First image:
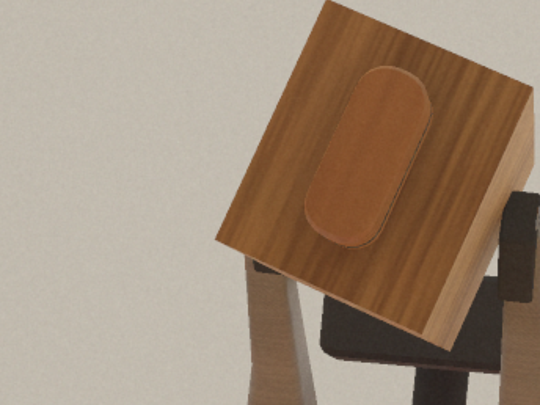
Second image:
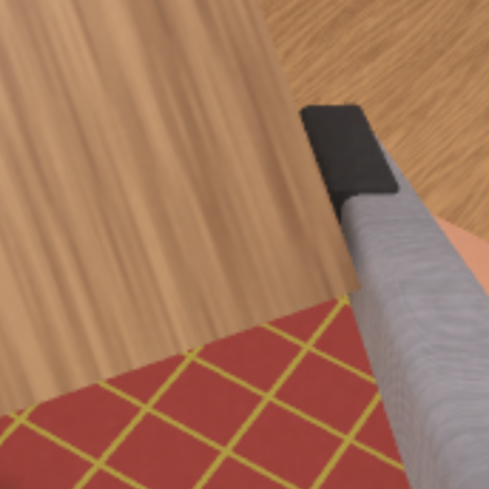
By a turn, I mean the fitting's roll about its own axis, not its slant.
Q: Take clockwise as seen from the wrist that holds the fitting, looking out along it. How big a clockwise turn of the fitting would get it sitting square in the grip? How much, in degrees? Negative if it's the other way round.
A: 17.7
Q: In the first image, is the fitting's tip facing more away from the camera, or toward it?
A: toward
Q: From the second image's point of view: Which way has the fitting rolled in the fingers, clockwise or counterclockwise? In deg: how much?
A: counterclockwise, 17.7°
